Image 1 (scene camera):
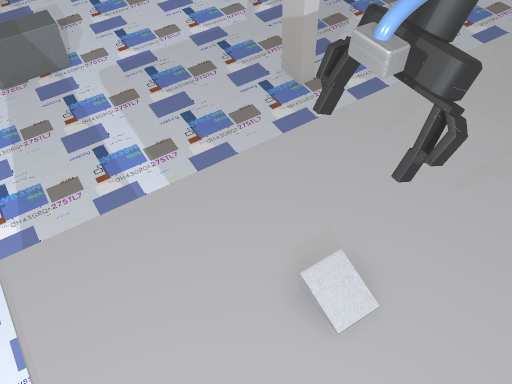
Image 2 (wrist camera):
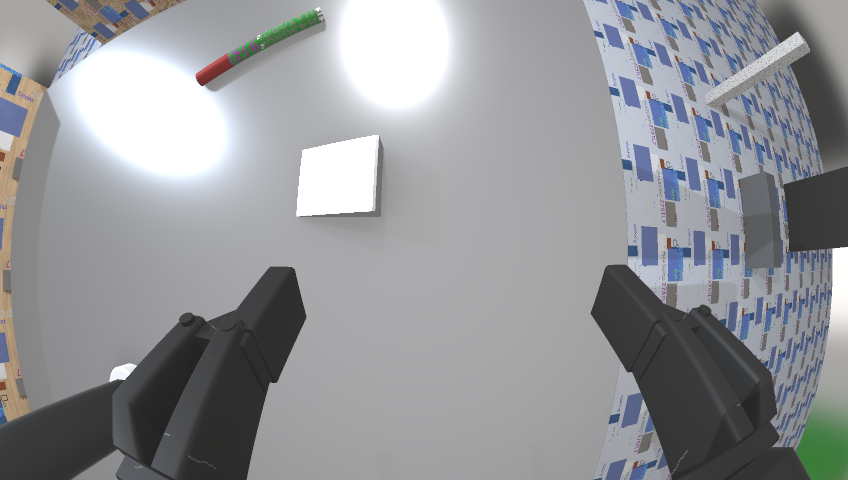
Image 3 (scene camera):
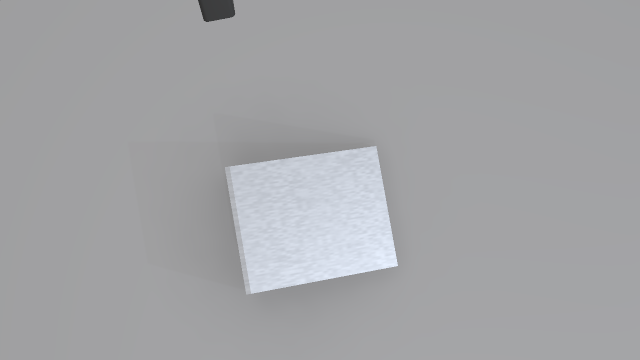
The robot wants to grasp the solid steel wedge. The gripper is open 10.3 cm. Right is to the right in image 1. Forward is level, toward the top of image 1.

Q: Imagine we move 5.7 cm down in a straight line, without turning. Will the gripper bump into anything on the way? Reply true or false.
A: false
